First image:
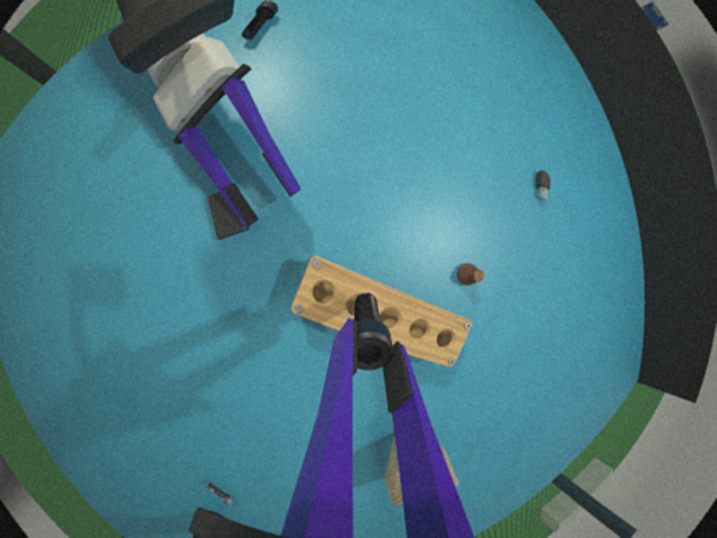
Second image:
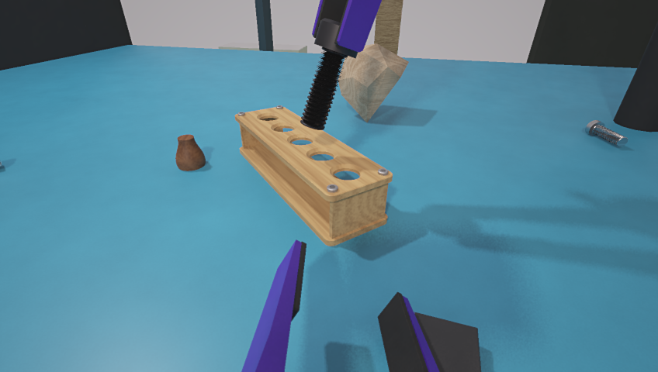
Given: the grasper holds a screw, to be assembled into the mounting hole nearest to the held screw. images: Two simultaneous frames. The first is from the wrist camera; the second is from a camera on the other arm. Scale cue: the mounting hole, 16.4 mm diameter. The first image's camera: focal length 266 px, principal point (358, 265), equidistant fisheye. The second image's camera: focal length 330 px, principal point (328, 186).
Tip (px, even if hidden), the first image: (365, 302)
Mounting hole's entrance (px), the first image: (357, 307)
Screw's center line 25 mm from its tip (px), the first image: (367, 320)
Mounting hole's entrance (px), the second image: (321, 153)
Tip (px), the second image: (312, 125)
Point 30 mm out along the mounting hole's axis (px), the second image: (321, 109)
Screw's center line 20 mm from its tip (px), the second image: (321, 93)
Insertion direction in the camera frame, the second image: [-0.01, 0.86, 0.52]
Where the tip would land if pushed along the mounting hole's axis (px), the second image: (312, 157)
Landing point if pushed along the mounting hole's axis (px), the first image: (360, 297)

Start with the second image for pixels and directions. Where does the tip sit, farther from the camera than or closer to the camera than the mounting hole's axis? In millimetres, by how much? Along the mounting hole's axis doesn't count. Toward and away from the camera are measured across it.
4.7 mm closer

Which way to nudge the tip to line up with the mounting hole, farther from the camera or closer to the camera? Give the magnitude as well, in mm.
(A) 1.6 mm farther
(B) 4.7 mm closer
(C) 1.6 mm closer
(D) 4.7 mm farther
D

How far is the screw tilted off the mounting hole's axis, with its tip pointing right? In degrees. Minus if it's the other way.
-18

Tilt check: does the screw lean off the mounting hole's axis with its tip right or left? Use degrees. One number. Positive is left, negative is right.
+18

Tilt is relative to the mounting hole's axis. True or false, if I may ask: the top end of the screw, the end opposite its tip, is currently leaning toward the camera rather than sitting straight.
False

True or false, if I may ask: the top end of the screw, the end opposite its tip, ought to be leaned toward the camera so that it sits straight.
True

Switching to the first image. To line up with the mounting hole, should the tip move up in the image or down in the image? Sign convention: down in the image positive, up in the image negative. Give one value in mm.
+7.4

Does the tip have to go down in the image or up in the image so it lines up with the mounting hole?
Down
